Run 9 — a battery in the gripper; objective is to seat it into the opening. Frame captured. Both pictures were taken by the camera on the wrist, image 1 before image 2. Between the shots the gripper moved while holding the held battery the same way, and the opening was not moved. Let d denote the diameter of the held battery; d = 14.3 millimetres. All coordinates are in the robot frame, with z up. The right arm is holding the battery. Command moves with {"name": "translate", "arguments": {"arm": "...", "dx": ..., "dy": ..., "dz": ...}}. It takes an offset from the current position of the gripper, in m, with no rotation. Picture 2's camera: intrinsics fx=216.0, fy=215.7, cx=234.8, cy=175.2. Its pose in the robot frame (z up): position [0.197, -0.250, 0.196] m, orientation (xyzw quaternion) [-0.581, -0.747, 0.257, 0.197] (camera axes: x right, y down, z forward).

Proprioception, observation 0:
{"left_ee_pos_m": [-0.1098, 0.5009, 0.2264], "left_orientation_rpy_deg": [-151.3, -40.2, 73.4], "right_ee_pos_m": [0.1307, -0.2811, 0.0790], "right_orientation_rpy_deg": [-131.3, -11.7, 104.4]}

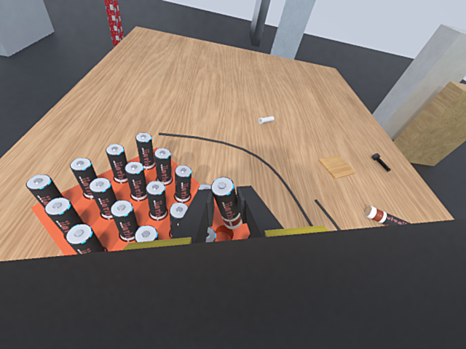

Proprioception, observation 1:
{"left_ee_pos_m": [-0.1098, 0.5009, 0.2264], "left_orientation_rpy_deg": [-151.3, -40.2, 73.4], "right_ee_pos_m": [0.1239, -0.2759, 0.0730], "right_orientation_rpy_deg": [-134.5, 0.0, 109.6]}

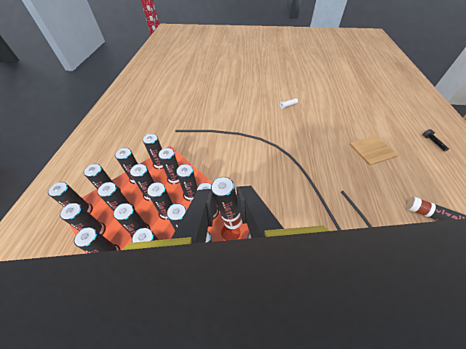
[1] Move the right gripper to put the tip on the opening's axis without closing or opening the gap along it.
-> {"name": "translate", "arguments": {"arm": "right", "dx": 0.0009, "dy": -0.0021, "dz": 0.0000}}
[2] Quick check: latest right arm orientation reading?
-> [-134.5, 0.0, 109.6]
